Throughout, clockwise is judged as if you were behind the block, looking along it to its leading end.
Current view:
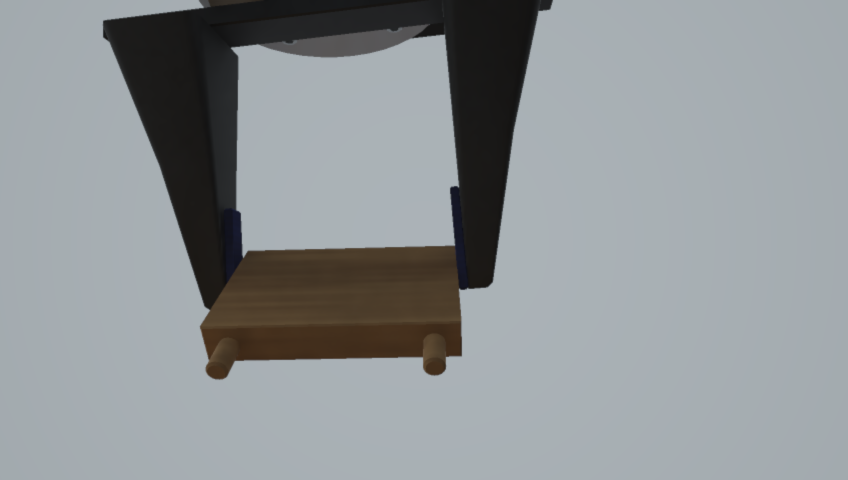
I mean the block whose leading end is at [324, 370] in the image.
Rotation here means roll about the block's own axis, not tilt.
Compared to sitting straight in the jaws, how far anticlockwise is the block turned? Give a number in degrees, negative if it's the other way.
4
